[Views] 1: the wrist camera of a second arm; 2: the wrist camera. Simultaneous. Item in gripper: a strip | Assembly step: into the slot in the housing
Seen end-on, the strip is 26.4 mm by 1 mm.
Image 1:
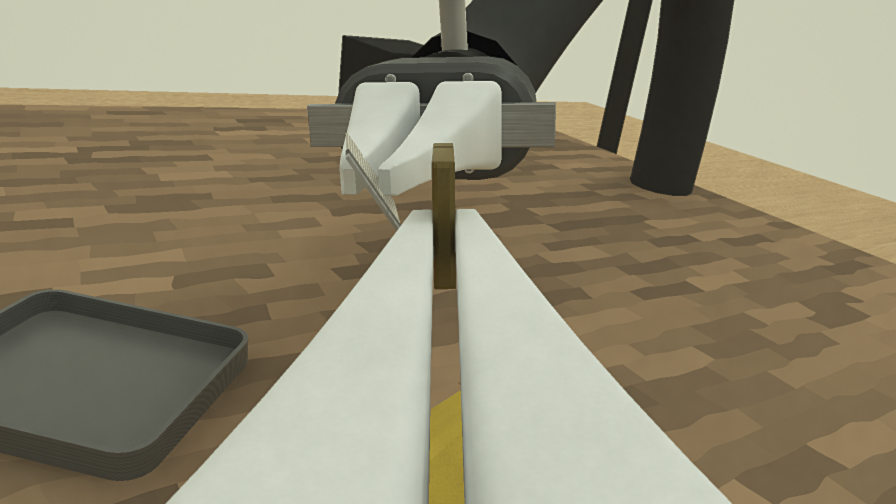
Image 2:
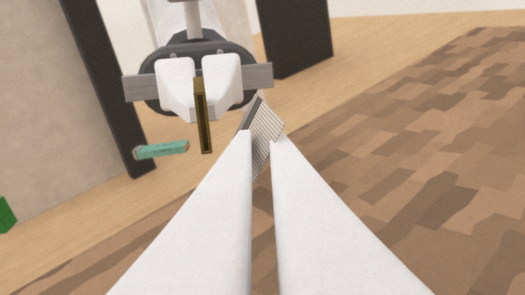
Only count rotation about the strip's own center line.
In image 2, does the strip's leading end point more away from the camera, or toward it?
Away

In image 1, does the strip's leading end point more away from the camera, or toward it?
Toward

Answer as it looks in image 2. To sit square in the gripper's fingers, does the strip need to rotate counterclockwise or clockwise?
Counterclockwise

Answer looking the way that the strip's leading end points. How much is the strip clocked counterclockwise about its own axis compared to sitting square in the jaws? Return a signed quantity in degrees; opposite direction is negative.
-30
